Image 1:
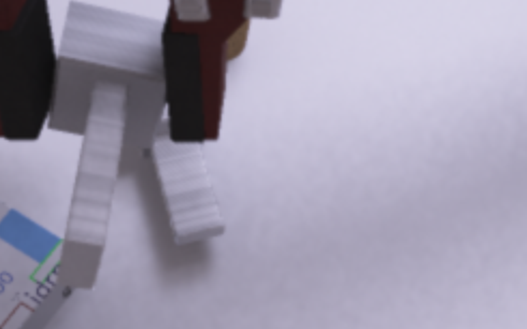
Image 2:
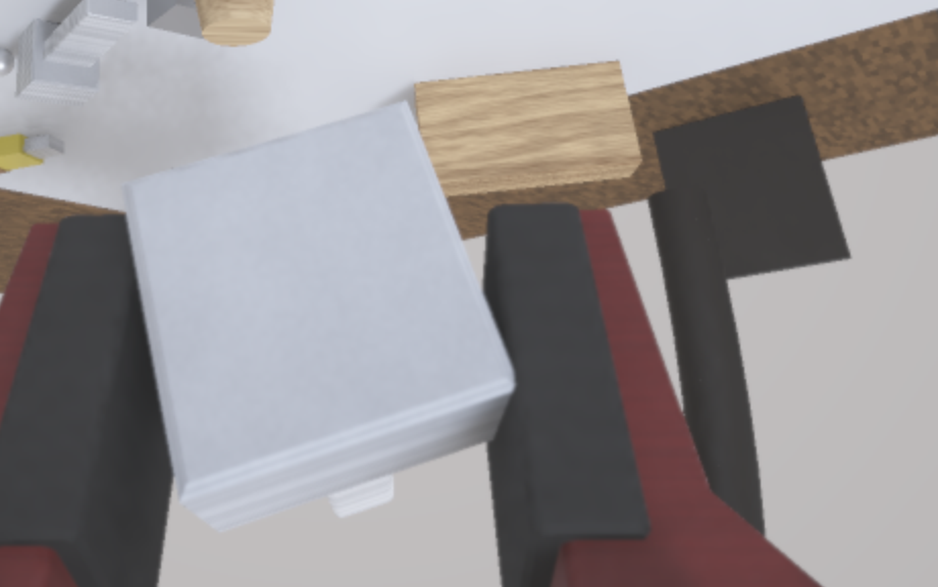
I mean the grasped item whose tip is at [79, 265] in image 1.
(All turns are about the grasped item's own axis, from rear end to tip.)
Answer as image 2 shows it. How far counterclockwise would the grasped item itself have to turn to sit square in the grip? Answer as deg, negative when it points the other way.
-16
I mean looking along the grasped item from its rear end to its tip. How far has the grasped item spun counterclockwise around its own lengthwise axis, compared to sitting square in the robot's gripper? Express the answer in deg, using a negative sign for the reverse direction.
16
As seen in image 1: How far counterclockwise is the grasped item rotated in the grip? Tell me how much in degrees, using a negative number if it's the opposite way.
-16
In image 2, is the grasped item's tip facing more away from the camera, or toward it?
Away
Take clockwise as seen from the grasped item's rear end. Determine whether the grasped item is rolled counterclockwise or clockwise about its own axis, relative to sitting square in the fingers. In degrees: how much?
16° counterclockwise
